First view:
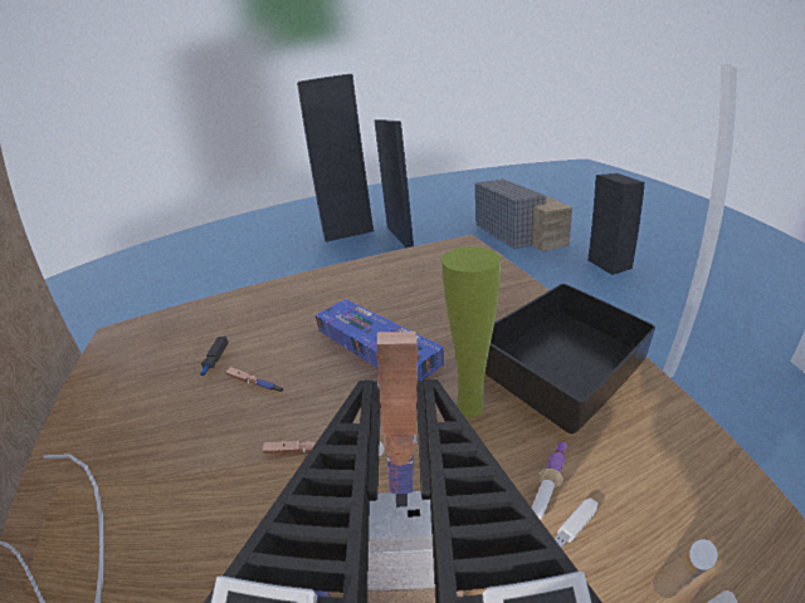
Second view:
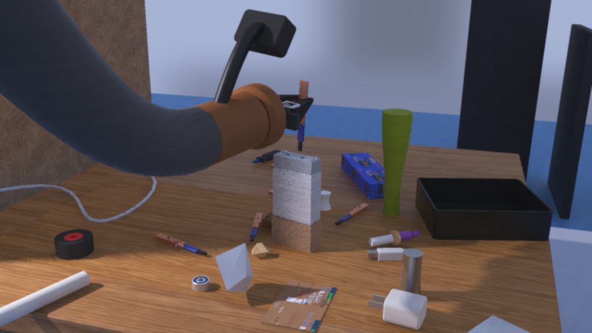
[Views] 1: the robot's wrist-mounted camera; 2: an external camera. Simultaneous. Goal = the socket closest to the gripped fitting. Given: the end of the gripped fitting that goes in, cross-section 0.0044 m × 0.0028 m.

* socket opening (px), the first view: [413, 513]
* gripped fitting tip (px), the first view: [401, 504]
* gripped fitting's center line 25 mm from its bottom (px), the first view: [400, 473]
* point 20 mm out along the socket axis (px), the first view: [409, 489]
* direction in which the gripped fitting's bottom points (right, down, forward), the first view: [0.01, 0.83, 0.55]
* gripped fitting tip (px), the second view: [299, 150]
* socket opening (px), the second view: [302, 157]
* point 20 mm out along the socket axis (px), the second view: [302, 141]
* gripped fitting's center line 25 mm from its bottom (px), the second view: [301, 130]
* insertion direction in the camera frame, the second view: [-0.01, 0.95, 0.31]
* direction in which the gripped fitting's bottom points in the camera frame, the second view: [-0.06, 0.92, 0.39]
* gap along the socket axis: 8 mm
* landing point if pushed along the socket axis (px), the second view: [299, 156]
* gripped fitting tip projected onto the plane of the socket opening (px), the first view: [403, 512]
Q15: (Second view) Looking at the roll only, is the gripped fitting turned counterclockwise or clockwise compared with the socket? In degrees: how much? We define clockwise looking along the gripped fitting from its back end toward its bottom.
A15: Can't tell exactly from this view: probably between 8 degrees clockwise and 23 degrees counterclockwise. I'd look again from closer, or from another side.
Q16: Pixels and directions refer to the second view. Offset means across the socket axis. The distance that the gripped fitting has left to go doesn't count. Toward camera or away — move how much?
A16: 3 mm toward the camera.
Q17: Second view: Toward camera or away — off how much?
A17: 3 mm away from the camera.
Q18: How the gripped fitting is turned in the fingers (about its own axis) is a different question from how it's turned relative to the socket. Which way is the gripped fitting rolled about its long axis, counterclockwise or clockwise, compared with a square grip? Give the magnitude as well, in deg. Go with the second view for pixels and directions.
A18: Hard to tell from this view: somewhere between 23 degrees clockwise and 8 degrees counterclockwise. I'd look again from closer, or from another side.
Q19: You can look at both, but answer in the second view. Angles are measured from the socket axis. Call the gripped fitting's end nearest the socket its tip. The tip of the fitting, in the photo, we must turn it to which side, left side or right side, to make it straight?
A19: right
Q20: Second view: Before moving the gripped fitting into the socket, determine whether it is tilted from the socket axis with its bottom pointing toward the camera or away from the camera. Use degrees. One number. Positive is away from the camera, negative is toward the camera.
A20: +5
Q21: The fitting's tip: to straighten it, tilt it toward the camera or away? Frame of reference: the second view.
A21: Toward, by 5°.
